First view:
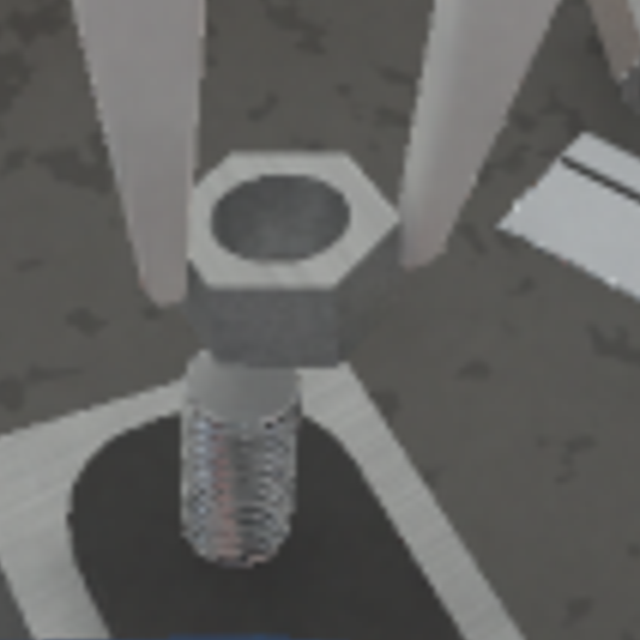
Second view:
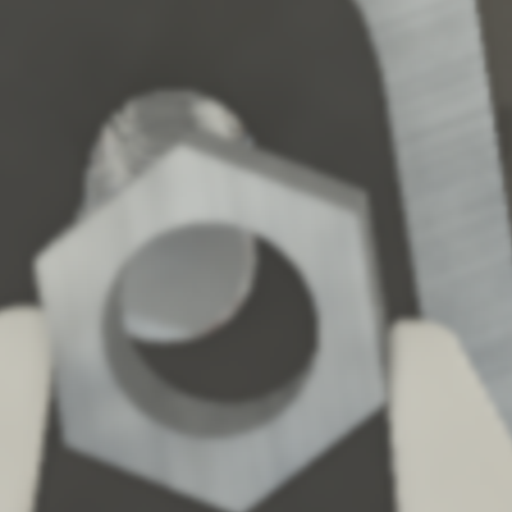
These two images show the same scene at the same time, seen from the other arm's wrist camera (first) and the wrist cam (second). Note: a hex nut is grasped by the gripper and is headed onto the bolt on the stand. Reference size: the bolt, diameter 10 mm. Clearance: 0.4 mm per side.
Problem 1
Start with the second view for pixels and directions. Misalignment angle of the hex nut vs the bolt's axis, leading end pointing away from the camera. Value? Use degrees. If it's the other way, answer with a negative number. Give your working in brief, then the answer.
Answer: If it were straight, the hex nut would be seen about 17° from end-on
It's seen about 11° from end-on
Its rear end leans 17 - 11 = 6° closer to the camera, so its leading end points farther from the camera
Answer: 6
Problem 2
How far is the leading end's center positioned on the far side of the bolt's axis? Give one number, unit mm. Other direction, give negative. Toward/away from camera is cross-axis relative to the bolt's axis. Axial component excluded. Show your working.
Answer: The second view: leading end at (225, 300), bolt at (164, 258)
The first view: leading end at (287, 300), bolt at (242, 379)
Let g be the gap along the axis, d the offset away from the second view's camera, and s the offset to the right in the second view
s ≈ 3.4 mm
In the second view it looks 1.9 mm out along the axis: 0.28 g + 0.96 d - 0.03 s = 1.9
In the first view it looks 6.5 mm out along the axis: 0.65 g - 0.74 d + 0.18 s = 6.5
Solving: g = 8.6 mm, d = -0.4 mm
Answer: -0.4
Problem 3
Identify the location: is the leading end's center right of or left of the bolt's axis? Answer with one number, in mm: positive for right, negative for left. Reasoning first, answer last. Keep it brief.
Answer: Leading end at (225, 300), bolt at (164, 258)
Gap along the axis ≈ 8.6 mm
Pushed straight on, it lands at (226, 255)
Its miss has a component of 61.7 px right
Scale that way ≈ 18.39 px/mm
Offset = 61.7 / 18.39 = 3.4 mm
Answer: 3.4
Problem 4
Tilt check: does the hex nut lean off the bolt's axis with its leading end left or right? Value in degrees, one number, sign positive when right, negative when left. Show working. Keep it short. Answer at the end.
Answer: Leading end at (225, 300)
10 mm back along its center line: (207, 335)
If it were straight, that would be at (224, 360)
The difference has a component of 18.1 px left
At about 20.54 px/mm, that's 18.1 / 20.54 = 0.9 mm
Its rear end leans asin(0.9 / 10) = 5° that way, so its leading end points right
Answer: 5
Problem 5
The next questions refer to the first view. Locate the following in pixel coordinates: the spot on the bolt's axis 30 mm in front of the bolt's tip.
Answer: (256, 105)
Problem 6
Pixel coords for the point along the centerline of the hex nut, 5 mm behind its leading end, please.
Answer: (283, 252)
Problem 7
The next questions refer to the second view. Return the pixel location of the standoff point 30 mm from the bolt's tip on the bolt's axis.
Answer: (147, 441)
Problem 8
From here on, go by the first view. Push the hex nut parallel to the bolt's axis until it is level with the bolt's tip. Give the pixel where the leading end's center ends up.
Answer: (281, 370)
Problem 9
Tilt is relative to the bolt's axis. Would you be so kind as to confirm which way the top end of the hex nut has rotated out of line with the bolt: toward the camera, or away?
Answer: Away
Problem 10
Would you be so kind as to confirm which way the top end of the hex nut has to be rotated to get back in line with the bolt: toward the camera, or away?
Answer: Toward
